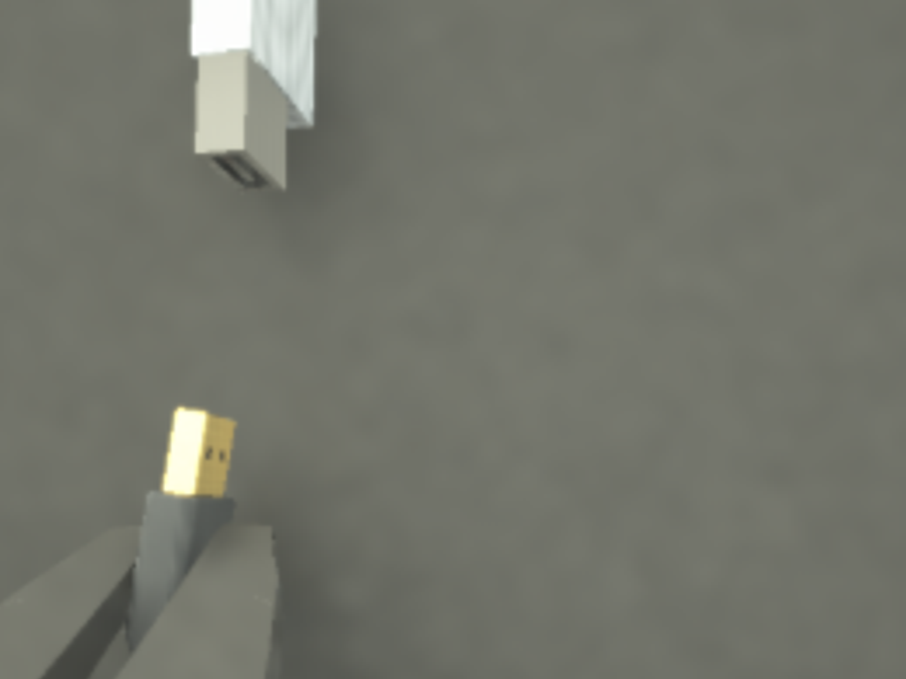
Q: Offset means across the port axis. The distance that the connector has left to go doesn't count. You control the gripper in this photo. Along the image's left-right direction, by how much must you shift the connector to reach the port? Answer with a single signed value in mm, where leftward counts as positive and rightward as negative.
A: -4 mm
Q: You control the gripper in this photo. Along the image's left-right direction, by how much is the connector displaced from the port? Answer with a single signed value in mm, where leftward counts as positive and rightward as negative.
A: +4 mm
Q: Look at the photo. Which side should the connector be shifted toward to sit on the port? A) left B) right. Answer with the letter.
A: B
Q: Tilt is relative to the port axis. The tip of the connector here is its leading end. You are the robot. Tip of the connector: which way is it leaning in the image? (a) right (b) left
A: a
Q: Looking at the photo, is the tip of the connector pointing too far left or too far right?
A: It's pointing too far right.
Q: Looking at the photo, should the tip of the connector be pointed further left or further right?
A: It should be pointed further left.
